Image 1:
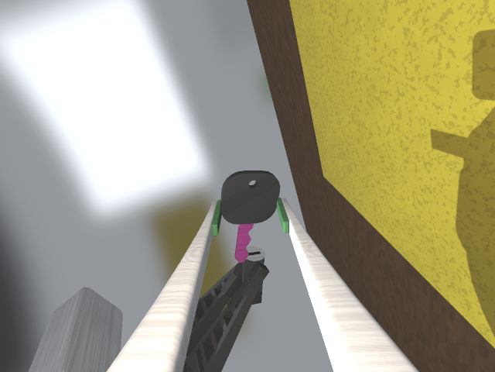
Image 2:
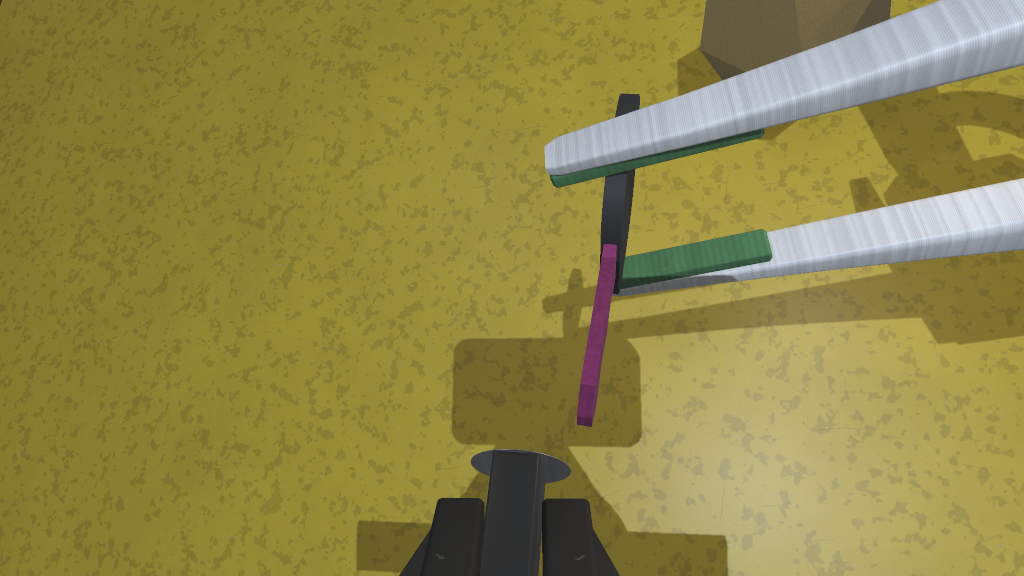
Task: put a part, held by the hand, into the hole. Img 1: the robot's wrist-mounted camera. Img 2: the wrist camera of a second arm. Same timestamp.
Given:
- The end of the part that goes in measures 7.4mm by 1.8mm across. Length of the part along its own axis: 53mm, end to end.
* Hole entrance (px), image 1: [253, 253]
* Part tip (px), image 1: [241, 261]
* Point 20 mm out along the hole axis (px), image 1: [255, 223]
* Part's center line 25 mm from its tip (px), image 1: [246, 223]
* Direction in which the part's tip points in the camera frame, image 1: [-0.11, 0.88, 0.46]
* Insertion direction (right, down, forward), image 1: [-0.02, 0.92, 0.38]
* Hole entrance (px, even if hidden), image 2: [520, 467]
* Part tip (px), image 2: [584, 421]
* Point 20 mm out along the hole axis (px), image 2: [533, 337]
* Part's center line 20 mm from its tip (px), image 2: [604, 292]
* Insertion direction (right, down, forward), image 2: [-0.10, 0.82, -0.56]
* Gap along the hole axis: 2.8 mm
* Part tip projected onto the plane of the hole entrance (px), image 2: [583, 444]
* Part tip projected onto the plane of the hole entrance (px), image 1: [240, 265]
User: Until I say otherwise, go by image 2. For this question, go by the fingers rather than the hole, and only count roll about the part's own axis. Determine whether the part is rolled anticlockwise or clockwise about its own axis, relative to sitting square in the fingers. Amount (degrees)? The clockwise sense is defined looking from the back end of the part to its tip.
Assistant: Anticlockwise, 14 degrees
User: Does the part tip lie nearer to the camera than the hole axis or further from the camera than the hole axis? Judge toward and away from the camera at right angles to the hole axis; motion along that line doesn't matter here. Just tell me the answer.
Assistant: Nearer
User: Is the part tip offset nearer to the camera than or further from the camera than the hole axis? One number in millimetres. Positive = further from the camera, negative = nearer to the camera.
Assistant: -10.5
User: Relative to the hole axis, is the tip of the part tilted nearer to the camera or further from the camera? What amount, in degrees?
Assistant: Nearer, 3 degrees
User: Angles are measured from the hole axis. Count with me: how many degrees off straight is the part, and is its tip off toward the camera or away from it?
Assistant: 3 degrees, toward the camera.
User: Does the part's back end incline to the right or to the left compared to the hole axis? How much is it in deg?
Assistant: Right, 6 degrees
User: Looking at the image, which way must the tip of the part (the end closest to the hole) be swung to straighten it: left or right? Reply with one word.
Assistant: right
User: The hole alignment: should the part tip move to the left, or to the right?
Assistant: Left
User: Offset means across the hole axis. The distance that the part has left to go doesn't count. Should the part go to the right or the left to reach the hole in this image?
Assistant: The left
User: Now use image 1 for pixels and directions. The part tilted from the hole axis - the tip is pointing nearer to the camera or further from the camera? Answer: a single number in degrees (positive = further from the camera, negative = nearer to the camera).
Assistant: 5
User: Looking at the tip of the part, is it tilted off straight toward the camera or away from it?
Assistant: Away
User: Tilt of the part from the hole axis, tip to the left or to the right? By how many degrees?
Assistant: Left, 5 degrees
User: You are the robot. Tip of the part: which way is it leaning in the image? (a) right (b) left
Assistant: b
